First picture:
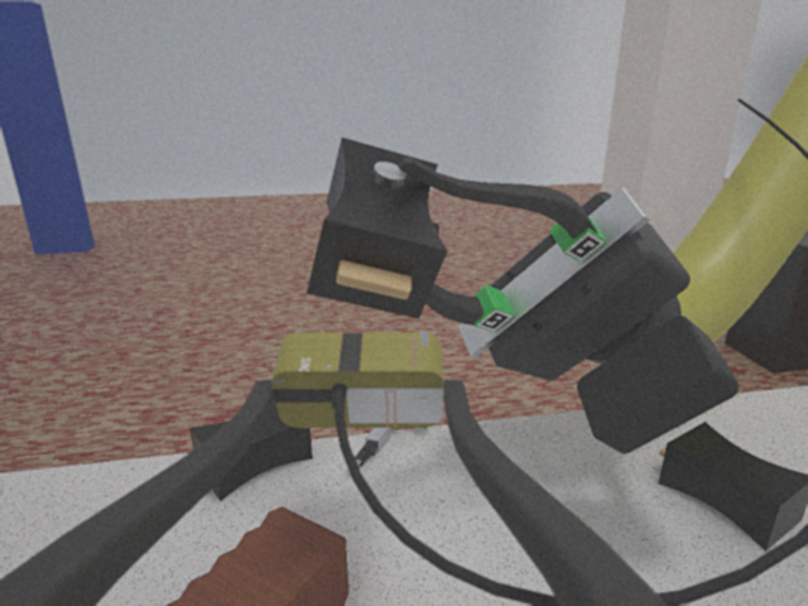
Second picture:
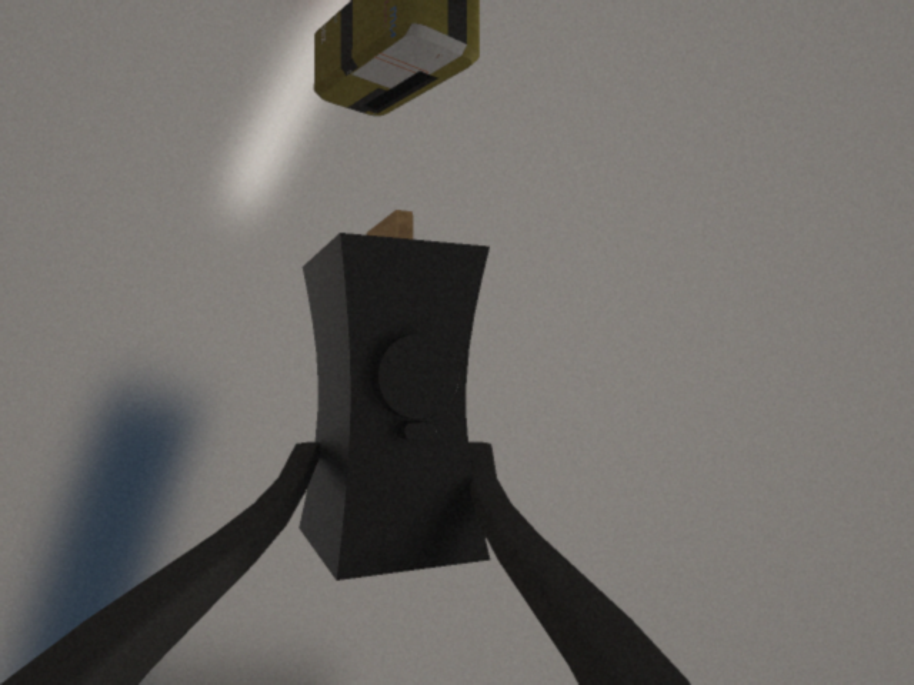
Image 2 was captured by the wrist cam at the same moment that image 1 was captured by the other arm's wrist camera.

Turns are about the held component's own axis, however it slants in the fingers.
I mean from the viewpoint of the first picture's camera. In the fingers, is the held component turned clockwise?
no

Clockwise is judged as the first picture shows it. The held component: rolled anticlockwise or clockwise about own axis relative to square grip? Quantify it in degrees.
22 deg anticlockwise

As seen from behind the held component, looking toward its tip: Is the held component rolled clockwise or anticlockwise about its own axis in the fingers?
clockwise
